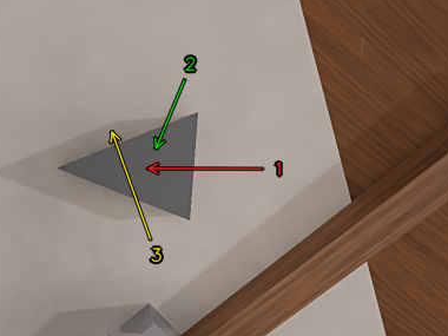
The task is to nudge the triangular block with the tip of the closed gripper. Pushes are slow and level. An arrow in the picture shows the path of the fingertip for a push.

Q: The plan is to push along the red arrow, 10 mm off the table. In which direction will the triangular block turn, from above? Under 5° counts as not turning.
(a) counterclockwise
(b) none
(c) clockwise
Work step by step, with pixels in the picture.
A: The push goes from [262, 168] to [148, 168].
In the picture, it goes mostly left.
The center of mass is at [146, 167].
The push's line passes through the center of mass.
Pushing left, through the center of mass, slides it with almost no turn.
Answer: b
